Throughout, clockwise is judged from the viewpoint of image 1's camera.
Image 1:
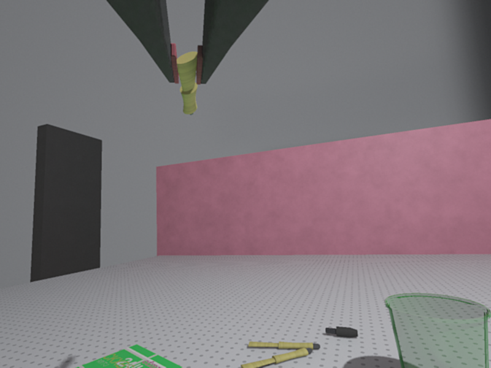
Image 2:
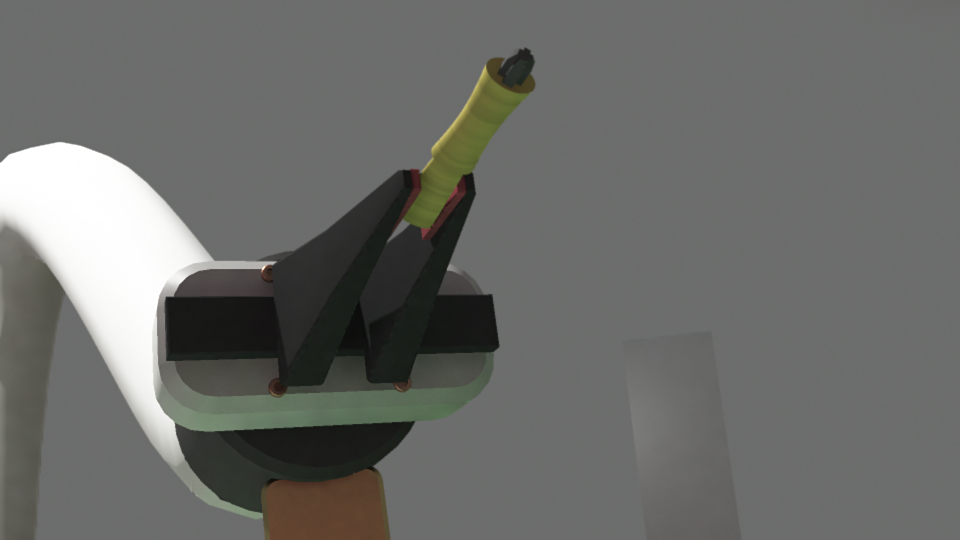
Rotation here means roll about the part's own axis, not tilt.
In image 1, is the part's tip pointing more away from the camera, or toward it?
Away

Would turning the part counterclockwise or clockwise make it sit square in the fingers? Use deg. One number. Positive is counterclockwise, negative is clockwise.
-27
